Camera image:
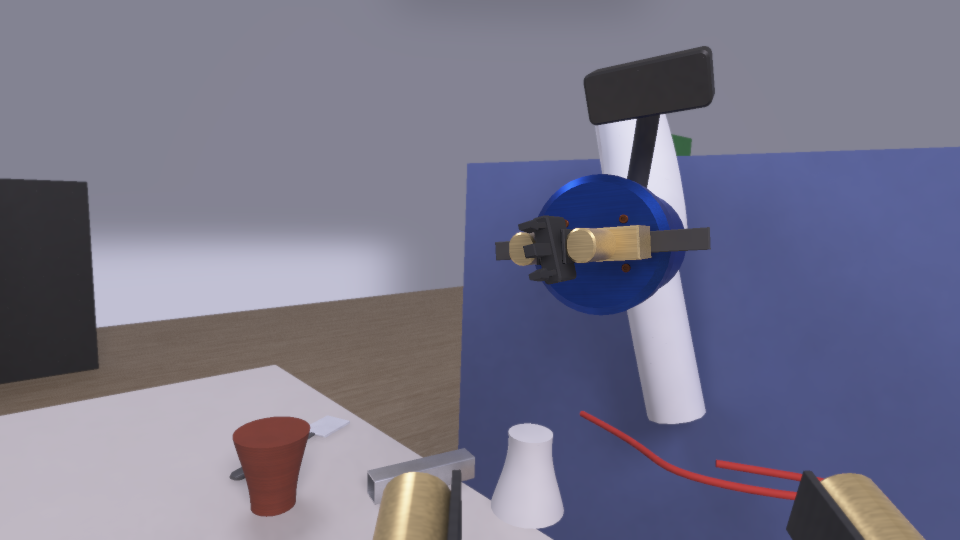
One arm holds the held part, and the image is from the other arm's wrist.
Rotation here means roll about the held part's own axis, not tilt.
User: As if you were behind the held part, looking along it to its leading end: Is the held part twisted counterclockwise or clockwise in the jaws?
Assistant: clockwise
